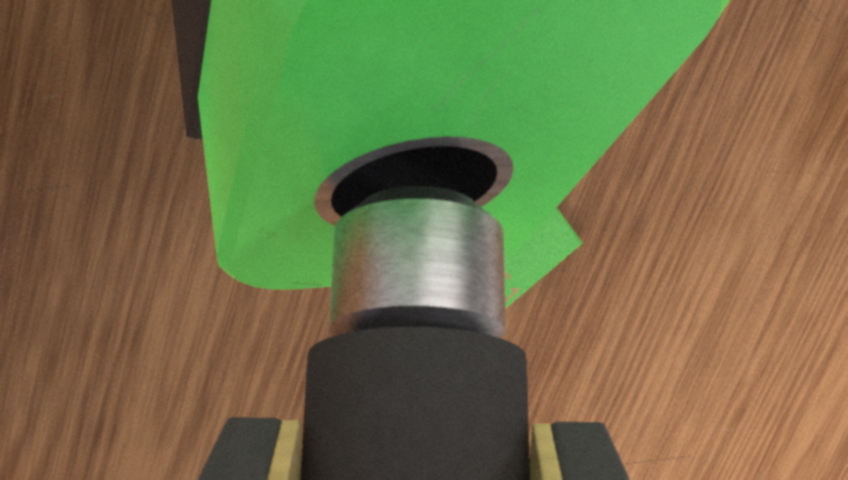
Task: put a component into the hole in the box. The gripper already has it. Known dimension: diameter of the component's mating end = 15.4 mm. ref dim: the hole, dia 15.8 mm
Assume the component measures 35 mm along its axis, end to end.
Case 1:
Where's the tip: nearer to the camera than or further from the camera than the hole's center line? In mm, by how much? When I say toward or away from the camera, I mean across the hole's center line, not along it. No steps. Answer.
0.0 mm
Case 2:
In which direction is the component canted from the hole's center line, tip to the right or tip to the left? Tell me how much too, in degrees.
Right, 12°
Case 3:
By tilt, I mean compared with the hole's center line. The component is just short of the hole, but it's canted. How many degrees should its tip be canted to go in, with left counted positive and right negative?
+12°
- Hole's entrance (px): (414, 188)
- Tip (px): (419, 211)
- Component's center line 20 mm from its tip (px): (416, 428)
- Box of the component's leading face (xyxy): [361, 185, 477, 233]
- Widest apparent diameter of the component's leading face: 117 px
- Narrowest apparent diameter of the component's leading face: 47 px
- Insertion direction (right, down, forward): [-0.19, -0.90, 0.39]
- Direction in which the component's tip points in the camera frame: [0.01, -0.93, 0.38]
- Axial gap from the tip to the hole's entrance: 2.3 mm
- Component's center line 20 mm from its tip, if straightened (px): (464, 423)
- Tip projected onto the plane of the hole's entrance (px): (414, 188)
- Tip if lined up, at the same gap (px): (419, 211)
